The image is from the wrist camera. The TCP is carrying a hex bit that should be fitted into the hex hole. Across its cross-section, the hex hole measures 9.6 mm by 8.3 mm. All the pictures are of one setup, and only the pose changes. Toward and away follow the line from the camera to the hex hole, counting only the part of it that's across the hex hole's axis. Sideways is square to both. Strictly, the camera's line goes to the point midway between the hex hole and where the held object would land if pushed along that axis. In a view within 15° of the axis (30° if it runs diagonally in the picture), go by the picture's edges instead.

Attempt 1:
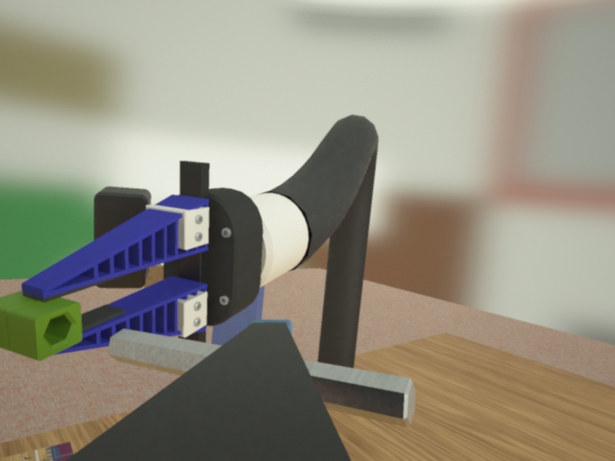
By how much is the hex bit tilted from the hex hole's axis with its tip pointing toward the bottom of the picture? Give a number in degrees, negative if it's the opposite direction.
3

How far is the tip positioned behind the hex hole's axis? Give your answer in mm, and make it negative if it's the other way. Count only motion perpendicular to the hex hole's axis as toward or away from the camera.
-3.9

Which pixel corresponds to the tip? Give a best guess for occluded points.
(119, 344)

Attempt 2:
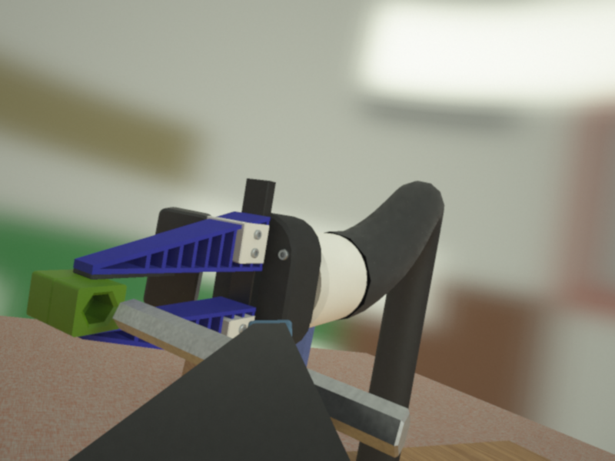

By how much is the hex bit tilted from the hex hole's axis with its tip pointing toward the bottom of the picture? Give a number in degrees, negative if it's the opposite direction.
-1

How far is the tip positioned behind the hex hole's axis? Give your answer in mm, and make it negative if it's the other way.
1.2

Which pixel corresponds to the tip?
(125, 313)

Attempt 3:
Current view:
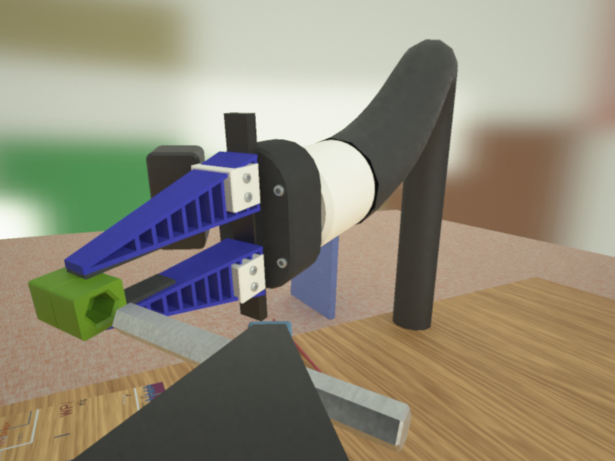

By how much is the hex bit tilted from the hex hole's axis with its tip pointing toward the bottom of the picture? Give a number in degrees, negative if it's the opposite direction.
0

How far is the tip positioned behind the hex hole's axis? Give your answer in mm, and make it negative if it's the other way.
0.0

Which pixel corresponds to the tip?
(124, 317)

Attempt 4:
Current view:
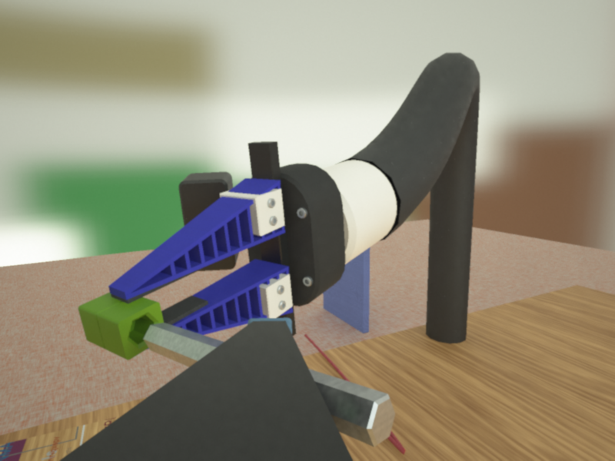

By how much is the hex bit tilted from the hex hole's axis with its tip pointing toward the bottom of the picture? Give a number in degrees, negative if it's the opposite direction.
1

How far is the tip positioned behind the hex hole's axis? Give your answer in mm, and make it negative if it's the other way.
-2.2

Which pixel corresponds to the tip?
(156, 335)

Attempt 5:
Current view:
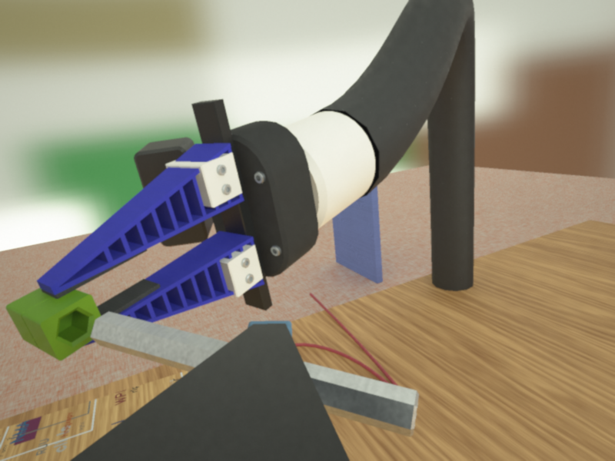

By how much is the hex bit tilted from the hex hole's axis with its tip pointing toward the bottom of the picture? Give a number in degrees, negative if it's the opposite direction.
6

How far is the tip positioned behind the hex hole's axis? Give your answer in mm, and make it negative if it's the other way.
-4.2

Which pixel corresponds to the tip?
(102, 327)

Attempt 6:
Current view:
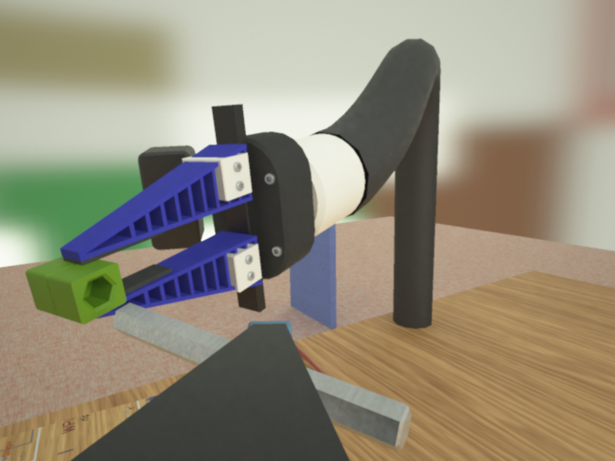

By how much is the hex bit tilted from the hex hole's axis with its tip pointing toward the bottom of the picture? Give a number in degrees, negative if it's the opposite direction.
-4

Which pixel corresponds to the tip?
(124, 317)

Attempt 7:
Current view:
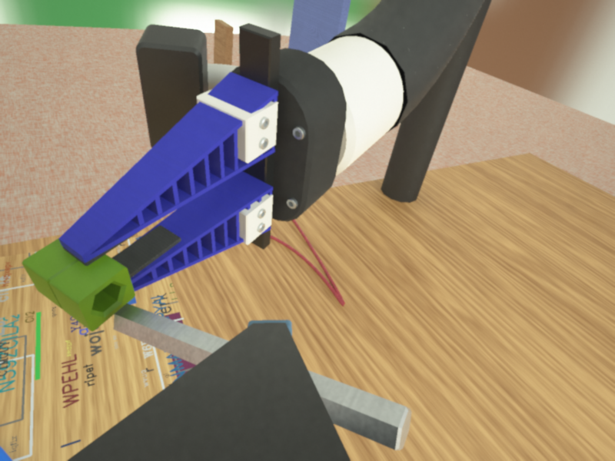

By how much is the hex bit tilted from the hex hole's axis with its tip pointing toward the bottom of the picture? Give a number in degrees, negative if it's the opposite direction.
9

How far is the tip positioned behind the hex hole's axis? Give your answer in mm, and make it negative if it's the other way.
5.0

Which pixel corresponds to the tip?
(124, 317)

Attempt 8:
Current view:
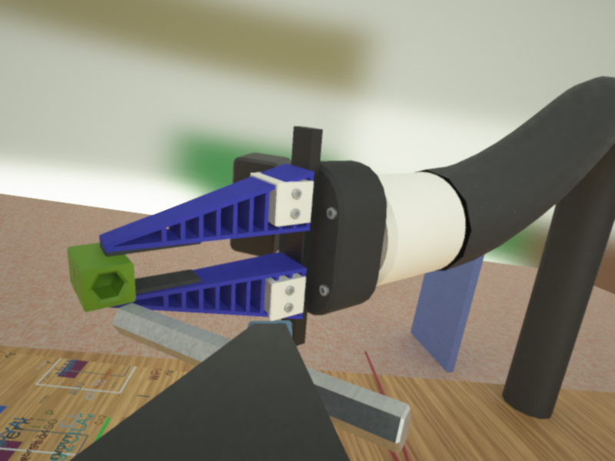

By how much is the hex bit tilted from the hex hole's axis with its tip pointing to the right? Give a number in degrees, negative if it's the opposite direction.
-23

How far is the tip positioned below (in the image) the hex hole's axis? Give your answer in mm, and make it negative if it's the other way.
2.2

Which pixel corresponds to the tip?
(124, 317)
